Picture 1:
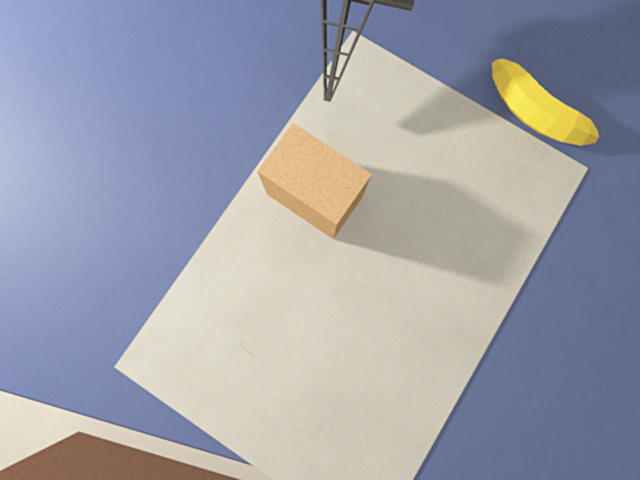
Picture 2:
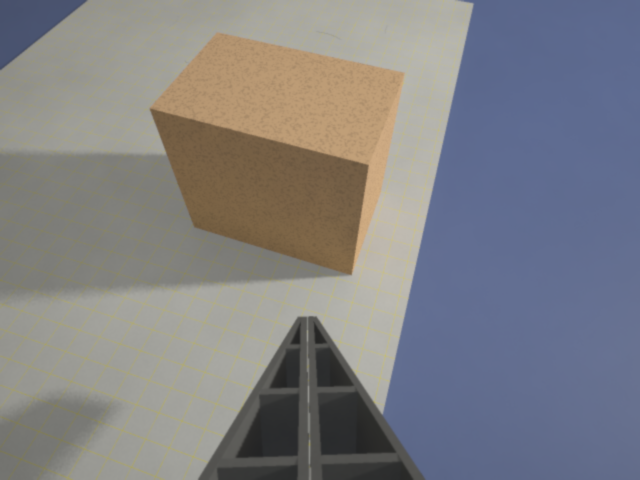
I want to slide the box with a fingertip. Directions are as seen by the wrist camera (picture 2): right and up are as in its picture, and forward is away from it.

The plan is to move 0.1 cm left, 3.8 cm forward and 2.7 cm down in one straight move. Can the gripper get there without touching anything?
No.

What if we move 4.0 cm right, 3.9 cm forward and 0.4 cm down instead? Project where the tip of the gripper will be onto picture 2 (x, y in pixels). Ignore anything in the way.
(417, 320)

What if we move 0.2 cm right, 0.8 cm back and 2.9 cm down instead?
(313, 448)
